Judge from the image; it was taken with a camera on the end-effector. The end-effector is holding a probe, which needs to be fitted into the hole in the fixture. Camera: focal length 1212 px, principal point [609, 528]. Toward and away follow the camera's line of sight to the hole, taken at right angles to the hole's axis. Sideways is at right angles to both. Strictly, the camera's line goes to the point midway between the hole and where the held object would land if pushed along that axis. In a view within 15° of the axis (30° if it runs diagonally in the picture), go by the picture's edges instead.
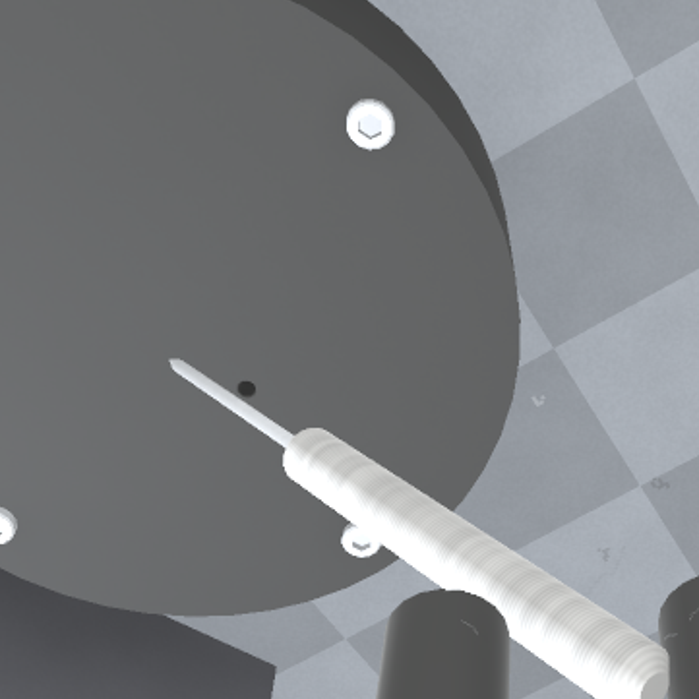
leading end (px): [170, 360]
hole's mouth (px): [246, 389]
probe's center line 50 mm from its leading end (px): [347, 480]
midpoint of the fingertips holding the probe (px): [583, 623]
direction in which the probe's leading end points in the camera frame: [-0.66, -0.38, 0.65]
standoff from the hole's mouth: 10.0 mm
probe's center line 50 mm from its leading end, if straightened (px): [91, 555]
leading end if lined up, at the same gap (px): [238, 419]
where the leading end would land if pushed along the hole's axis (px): [181, 331]
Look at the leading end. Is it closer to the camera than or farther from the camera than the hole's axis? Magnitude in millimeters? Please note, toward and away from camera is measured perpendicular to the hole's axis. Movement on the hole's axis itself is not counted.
closer, 5.9 mm
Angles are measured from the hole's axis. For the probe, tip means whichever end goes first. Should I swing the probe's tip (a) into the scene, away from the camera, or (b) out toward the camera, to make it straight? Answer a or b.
b
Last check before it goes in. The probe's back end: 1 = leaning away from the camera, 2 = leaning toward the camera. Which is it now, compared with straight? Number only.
2
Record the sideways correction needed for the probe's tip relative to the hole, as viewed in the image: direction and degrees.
Right, 29°
